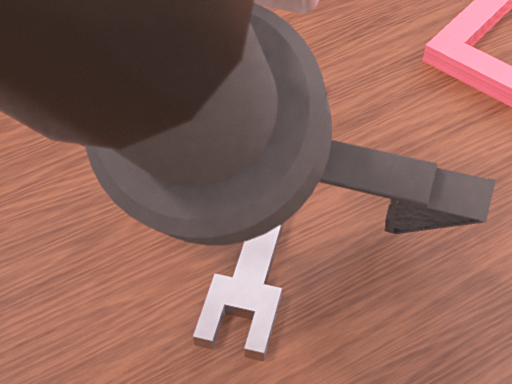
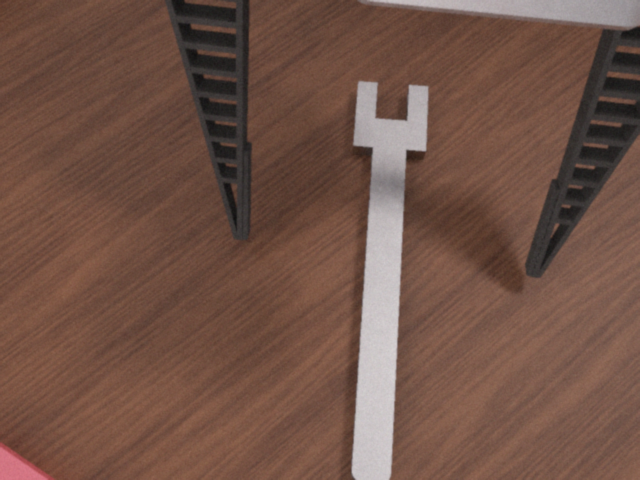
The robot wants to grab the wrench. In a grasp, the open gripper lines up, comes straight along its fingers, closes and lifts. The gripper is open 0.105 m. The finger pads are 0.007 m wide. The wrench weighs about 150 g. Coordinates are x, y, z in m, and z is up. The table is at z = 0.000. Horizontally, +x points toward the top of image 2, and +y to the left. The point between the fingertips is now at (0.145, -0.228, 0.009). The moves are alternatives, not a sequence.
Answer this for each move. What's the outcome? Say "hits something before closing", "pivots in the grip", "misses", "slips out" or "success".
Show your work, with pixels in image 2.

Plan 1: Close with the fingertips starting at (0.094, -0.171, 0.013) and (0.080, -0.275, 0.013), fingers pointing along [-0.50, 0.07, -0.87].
Open fingertips: (228, 385) and (531, 426)
Their height above the table: 0.013 m
Way in: clear.
Between the pads: nothing. They close 0.005 m short of it.
Answer: misses

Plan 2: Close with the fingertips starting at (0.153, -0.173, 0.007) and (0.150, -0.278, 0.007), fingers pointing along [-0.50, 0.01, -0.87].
Open fingertips: (242, 234) and (515, 241)
Their height above the table: 0.007 m
Way in: clear.
The fingers overlap it by 0.003 m from their tips.
Width at the pads: 0.013 m
Once gripped, the pads press on it about 5° from head-on.
Weight: about 150 g
Center of mass: (383, 248)
The pads can hold that.
Answer: success
